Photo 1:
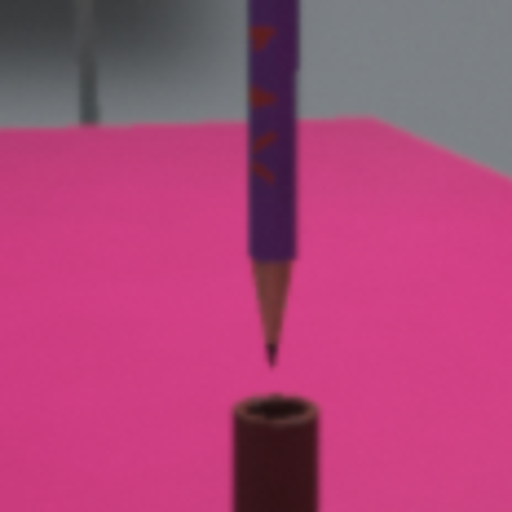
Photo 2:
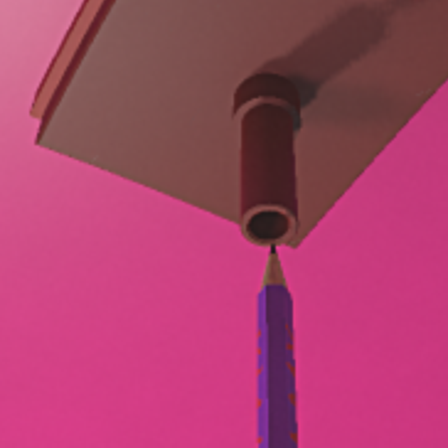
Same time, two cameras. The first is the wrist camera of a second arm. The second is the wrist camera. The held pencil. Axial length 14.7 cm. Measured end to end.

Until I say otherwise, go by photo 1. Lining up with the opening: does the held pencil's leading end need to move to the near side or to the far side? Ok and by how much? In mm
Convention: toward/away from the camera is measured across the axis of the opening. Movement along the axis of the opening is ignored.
far side, 0.5 mm
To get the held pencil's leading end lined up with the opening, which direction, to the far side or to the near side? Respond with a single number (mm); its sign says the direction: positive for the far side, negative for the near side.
0.5
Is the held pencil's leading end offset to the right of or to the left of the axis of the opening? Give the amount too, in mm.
left, 0.6 mm
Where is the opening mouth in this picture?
(275, 407)
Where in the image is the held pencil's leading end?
(271, 368)
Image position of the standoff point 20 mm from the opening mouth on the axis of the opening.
(276, 266)
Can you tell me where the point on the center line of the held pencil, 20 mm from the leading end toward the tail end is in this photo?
(272, 223)
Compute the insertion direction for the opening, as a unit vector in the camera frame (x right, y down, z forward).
[0.01, 0.90, 0.43]
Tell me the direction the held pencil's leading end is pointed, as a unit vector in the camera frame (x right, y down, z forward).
[0.01, 0.90, 0.43]
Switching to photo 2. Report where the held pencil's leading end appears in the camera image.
(273, 244)
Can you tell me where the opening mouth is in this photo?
(269, 227)
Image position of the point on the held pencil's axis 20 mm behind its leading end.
(274, 311)
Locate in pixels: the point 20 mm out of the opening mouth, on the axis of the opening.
(270, 291)
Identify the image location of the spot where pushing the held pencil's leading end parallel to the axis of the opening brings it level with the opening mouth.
(272, 227)
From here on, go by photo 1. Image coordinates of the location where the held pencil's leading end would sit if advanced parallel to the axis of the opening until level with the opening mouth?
(271, 408)
